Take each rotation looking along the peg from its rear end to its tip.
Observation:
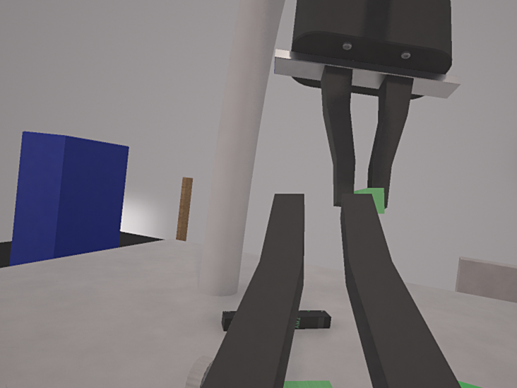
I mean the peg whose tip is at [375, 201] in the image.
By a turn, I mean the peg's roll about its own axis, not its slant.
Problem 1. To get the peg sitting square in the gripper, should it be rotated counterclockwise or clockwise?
Counterclockwise
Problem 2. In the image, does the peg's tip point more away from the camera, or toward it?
Toward
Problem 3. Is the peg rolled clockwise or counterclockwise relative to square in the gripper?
Clockwise
